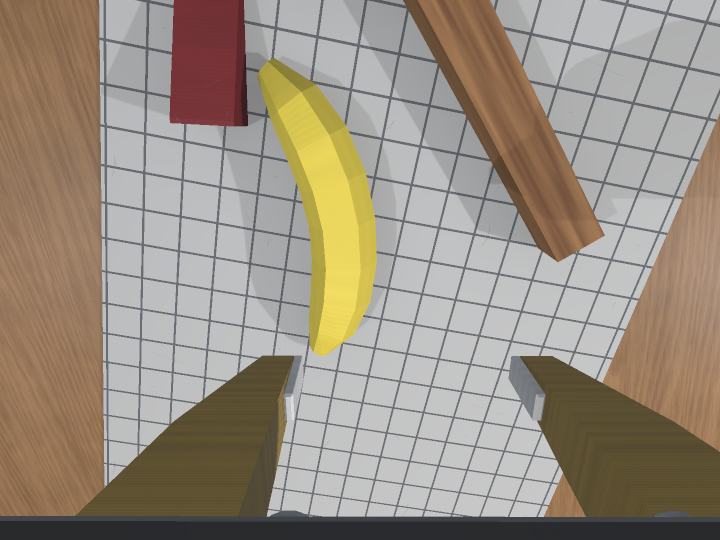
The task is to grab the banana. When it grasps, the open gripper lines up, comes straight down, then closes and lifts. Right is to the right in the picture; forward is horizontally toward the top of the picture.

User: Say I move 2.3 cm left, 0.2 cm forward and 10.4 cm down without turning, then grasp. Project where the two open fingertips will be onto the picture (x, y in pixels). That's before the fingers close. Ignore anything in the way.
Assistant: (283, 240) and (386, 240)

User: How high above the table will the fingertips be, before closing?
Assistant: 0.9 cm

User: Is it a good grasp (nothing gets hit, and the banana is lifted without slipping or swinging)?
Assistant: Yes
